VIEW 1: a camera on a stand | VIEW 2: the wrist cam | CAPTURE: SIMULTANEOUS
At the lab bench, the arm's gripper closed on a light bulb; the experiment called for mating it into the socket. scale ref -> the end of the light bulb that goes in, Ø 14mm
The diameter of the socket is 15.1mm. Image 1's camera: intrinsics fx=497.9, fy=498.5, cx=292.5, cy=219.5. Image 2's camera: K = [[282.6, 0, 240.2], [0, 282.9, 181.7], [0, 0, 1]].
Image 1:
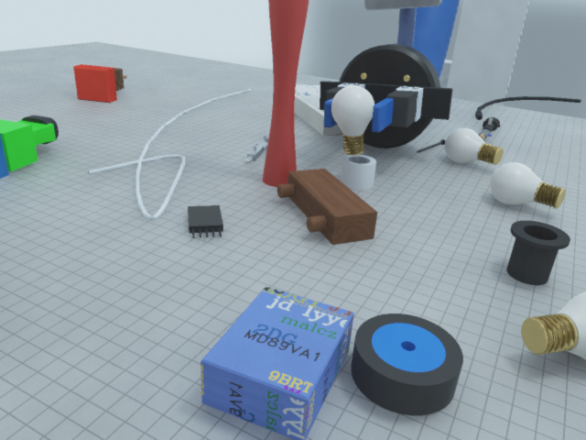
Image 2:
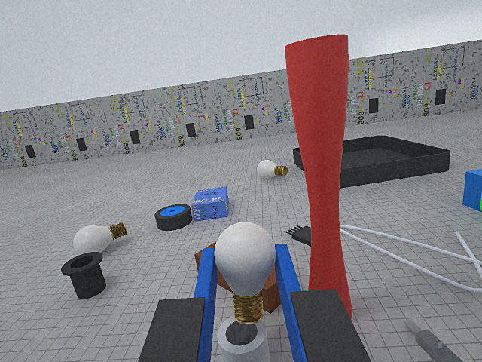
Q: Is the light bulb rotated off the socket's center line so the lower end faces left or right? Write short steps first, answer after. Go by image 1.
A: Lower end at (353, 151)
30 mm back along its center line: (352, 109)
If it were straight, that would be at (358, 107)
The difference has a component of 5.5 px left
At about 1.54 px/mm, that's 5.5 / 1.54 = 3.6 mm
Its tail end leans asin(3.6 / 30) = 7° that way, so its lower end points right
=> right

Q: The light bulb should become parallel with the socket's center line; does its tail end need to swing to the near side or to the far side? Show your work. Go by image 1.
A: If it were straight, the light bulb would be seen about 72° from end-on
It's seen about 64° from end-on
Its tail end leans 72 - 64 = 8° to the near side, so its lower end points to the far side
=> far side

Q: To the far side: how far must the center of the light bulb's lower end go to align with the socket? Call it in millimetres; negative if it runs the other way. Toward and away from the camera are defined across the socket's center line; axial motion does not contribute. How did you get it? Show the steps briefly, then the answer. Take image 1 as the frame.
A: Image 1: lower end at (353, 151), socket at (359, 159)
Image 2: lower end at (248, 316), socket at (241, 331)
Let g be the gap along the axis, d the offset away from image 1's camera, and s the offset to the right in image 1
s ≈ -4.8 mm
In image 1 it looks 5.5 mm out along the axis: 0.95 g + 0.32 d = 5.5
In image 2 it looks 5.7 mm out along the axis: 0.71 g - 0.7 d - 0.1 s = 5.7
Solving: g = 6.2 mm, d = -1.2 mm
=> 1.2
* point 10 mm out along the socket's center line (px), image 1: (361, 145)
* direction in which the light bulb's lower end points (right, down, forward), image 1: [0.08, 0.83, 0.55]
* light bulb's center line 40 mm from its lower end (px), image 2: (243, 233)
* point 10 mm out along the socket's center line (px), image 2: (238, 314)
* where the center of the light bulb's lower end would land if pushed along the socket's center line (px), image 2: (250, 326)
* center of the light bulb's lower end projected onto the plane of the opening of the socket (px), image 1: (352, 159)
